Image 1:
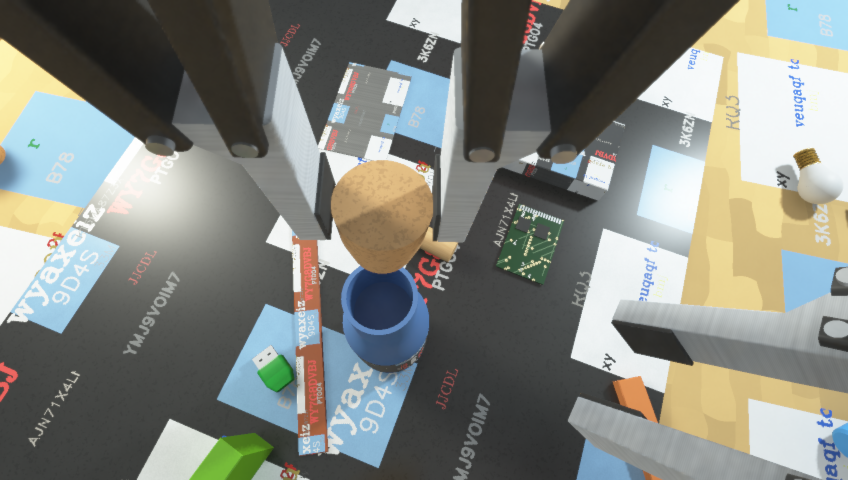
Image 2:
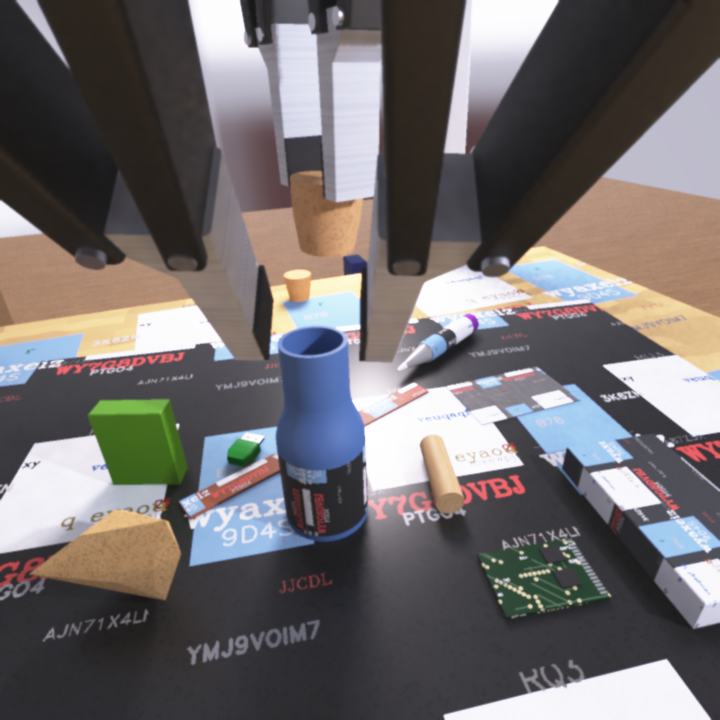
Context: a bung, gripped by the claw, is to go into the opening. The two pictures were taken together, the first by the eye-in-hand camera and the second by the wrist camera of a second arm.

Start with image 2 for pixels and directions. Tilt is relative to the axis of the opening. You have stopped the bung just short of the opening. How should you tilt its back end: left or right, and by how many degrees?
Left, 4°
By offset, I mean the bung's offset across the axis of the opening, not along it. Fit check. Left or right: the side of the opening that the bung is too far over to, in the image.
Right
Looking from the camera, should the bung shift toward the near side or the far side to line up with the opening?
Near side
